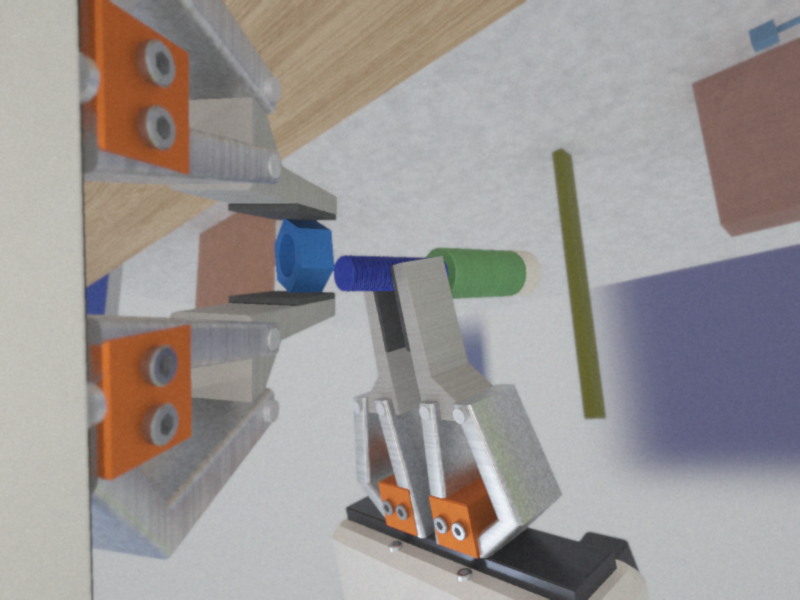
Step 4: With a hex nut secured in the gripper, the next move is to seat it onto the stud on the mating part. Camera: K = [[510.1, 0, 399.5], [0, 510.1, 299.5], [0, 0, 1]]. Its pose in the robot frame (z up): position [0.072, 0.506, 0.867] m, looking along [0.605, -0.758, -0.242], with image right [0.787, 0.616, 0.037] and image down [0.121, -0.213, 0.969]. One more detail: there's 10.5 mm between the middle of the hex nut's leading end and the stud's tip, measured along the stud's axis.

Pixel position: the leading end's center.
(319, 256)
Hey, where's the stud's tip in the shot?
(342, 273)
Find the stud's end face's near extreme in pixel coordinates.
(352, 273)
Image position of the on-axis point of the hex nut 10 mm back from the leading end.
(287, 255)
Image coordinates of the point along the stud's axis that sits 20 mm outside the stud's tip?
(285, 273)
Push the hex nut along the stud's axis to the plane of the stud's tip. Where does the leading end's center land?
(349, 257)
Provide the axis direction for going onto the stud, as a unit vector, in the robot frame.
[0.99, 0.00, -0.16]
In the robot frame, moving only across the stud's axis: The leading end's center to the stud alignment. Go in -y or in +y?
-y
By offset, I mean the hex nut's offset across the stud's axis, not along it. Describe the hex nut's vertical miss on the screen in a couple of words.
Too far up
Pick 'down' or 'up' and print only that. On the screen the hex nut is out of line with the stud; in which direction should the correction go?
down
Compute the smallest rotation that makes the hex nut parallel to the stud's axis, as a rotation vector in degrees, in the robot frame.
[-1, 2, -6]
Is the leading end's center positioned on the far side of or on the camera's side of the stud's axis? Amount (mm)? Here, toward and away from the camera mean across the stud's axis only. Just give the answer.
camera's side, 3.6 mm
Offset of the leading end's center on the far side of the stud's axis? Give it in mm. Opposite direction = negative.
-3.6
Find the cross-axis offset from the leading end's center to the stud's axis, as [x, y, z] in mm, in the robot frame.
[0.6, -4.8, 4.0]
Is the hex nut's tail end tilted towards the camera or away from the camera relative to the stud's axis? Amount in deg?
away, 6°
